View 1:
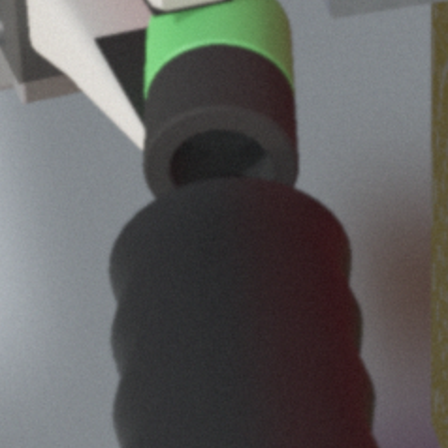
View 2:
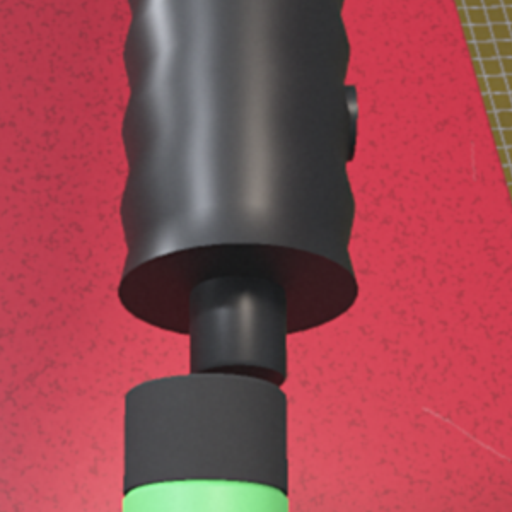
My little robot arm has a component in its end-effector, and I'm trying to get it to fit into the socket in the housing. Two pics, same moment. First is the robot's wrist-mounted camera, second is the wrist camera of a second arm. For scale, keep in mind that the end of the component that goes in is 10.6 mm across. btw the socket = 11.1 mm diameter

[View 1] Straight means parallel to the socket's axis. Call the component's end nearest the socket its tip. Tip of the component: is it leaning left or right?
Left.
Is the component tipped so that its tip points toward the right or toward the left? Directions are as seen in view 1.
Its tip points toward the left.
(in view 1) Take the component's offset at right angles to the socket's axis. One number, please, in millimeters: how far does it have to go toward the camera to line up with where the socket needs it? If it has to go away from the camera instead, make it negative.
+4 mm
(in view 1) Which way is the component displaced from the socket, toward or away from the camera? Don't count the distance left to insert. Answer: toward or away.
away
